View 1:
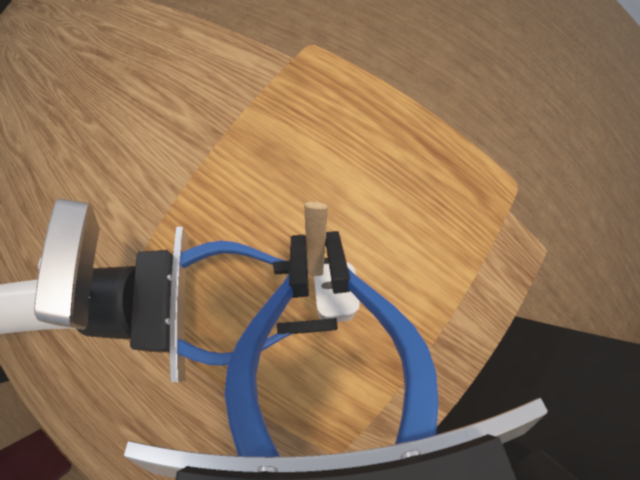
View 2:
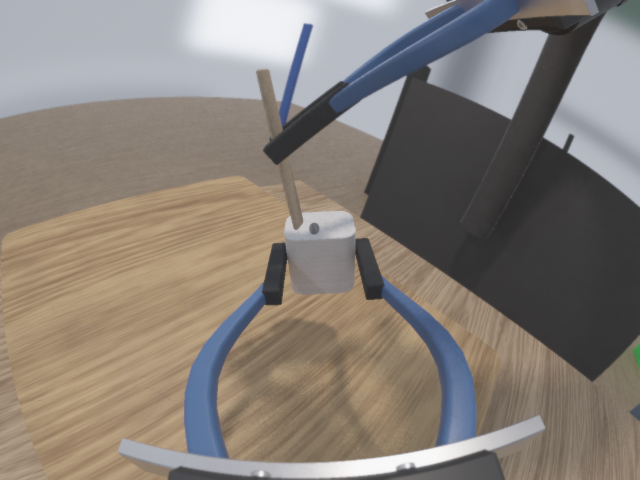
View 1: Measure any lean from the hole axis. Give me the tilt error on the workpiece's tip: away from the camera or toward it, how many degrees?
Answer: Toward the camera, 8°
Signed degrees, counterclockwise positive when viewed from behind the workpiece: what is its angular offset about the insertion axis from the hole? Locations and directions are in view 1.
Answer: -14
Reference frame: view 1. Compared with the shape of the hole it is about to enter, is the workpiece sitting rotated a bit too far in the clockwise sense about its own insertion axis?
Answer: Yes
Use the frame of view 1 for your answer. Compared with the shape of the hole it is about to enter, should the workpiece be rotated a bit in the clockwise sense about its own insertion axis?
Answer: No
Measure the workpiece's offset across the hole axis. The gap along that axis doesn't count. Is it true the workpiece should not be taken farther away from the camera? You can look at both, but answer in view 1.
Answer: Yes
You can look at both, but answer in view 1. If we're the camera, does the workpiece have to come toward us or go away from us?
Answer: toward us
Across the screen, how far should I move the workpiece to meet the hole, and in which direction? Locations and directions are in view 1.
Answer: 9.6 mm to the right
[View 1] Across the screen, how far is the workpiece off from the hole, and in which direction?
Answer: 9.6 mm to the left
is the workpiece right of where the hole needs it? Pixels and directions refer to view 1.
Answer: no
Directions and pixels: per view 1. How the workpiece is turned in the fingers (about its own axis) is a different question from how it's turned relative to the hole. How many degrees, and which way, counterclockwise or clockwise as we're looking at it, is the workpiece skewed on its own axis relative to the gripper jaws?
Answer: 14 degrees clockwise
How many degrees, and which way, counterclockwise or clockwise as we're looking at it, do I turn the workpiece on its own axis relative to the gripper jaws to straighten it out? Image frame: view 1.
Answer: 14 degrees counterclockwise
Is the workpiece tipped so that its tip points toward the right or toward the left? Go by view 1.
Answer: Its tip points toward the left.
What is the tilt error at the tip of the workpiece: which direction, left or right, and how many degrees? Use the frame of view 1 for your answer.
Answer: Left, 3°
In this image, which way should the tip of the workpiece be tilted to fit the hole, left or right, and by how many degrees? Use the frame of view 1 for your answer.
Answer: Right, 3 degrees
